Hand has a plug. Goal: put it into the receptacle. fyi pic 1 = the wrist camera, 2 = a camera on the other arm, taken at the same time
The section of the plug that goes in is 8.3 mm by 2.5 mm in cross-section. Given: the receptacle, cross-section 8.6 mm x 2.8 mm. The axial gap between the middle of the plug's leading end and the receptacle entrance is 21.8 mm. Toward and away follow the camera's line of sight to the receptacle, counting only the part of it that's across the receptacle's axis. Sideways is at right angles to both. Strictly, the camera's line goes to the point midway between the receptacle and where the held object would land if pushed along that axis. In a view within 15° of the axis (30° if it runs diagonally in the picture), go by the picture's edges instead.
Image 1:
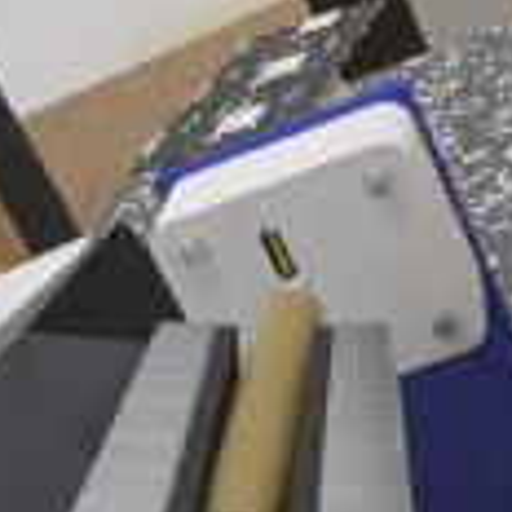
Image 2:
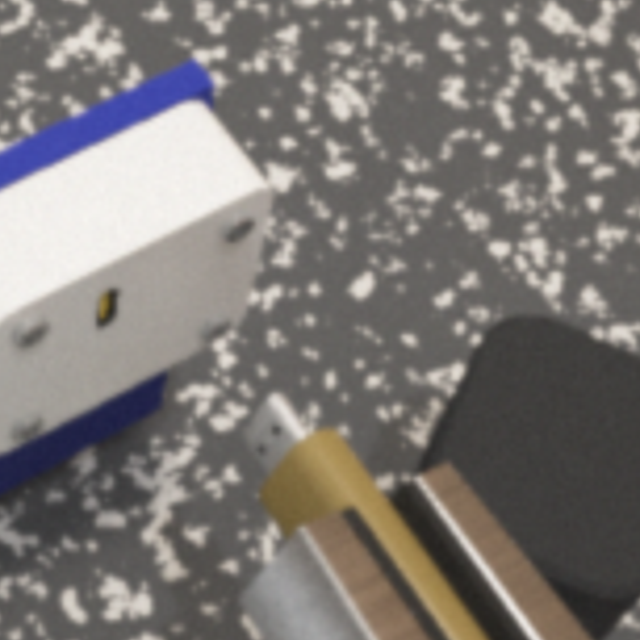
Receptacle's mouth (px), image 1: (278, 254)
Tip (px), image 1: (300, 305)
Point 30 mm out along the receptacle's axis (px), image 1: (250, 381)
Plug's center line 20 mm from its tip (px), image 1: (278, 403)
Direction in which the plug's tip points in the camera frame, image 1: [0.03, -0.33, 0.94]
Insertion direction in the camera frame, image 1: [0.01, -0.35, 0.94]
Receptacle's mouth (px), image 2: (107, 308)
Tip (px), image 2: (261, 414)
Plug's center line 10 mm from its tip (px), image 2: (310, 483)
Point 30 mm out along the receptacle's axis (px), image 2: (248, 509)
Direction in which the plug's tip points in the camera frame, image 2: [-0.47, -0.74, 0.49]
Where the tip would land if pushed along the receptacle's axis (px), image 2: (157, 271)
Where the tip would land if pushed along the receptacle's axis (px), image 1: (314, 221)

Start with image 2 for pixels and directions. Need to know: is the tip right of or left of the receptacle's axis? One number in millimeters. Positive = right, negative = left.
7

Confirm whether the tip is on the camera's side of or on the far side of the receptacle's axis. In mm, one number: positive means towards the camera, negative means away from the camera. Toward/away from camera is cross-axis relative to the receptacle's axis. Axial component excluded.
0

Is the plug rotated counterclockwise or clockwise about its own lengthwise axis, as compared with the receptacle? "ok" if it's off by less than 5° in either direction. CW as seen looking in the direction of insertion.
Clockwise

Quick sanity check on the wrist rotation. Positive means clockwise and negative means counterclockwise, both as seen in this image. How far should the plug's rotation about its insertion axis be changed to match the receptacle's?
-23°
